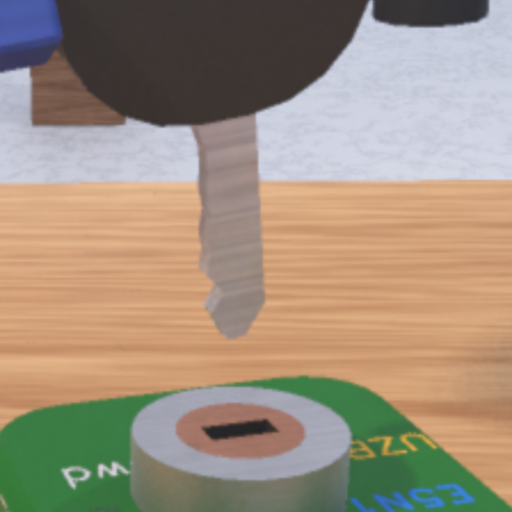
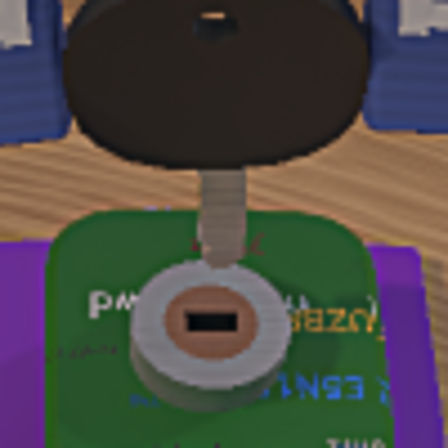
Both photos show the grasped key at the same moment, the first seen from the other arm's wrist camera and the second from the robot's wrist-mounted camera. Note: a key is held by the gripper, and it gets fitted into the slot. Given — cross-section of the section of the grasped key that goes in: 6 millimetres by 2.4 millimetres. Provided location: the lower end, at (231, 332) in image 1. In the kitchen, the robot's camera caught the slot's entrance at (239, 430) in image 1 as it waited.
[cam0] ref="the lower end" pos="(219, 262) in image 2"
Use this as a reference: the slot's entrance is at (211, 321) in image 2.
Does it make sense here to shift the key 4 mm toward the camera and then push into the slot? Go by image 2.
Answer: No. Tilt the key's upper end 5° right and 4° away from the camera, pivoting on its lower end. Then make that move, and push it straight in.
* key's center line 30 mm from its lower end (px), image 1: (212, 21)
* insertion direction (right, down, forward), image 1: [0.06, 0.92, 0.38]
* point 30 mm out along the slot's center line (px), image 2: (237, 175)
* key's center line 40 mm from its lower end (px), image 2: (215, 44)
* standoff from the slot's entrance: 9 mm
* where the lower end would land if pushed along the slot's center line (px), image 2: (212, 299)
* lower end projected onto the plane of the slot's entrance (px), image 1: (228, 414)
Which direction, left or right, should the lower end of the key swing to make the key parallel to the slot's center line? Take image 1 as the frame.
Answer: left
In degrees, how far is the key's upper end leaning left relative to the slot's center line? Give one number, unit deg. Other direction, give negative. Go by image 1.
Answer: 4
